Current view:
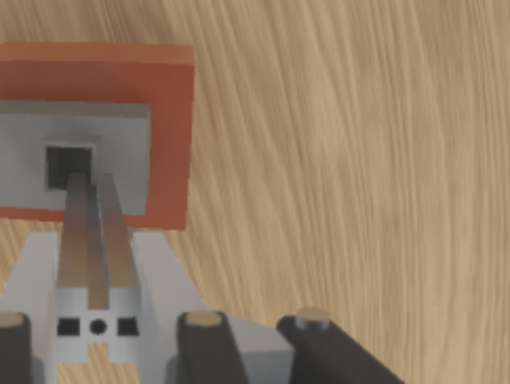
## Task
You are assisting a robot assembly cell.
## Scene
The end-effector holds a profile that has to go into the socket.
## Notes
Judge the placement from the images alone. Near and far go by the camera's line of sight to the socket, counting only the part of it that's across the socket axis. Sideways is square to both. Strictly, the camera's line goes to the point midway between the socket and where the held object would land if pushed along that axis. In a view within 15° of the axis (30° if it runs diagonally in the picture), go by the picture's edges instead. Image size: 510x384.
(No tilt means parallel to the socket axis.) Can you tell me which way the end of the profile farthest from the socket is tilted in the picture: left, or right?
Right
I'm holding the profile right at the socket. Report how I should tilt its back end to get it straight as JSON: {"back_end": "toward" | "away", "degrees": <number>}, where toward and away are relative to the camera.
{"back_end": "away", "degrees": 12}
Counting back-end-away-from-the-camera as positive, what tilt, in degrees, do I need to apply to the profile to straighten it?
12 degrees
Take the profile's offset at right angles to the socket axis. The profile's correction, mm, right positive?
-11 mm
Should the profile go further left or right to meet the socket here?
left
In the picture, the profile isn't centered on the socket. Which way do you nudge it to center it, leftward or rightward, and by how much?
Leftward, 11 mm
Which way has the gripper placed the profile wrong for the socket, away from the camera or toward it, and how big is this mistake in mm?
Away from the camera, 3 mm.
